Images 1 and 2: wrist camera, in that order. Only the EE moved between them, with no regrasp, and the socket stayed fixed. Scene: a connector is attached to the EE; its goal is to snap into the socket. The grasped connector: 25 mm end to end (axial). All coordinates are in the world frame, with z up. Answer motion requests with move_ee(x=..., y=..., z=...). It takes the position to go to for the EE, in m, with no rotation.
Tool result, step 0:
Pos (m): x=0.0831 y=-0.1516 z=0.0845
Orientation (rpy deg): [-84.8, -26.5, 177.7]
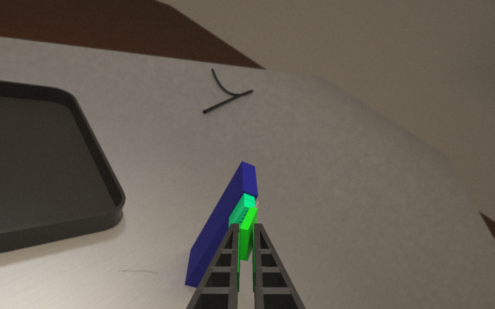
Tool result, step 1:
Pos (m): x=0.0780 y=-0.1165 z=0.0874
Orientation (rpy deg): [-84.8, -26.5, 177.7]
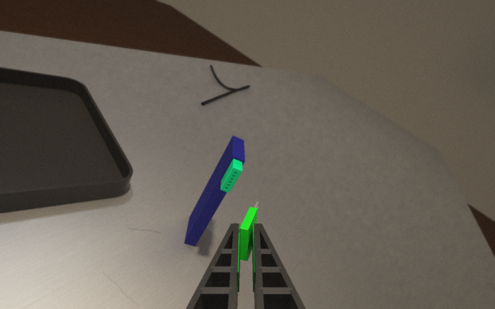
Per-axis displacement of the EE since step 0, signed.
x=-0.0051 y=0.0351 z=0.0029
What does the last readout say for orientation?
[-84.8, -26.5, 177.7]
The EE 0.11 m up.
move_ee(x=0.0780, y=-0.1165, z=0.1974)
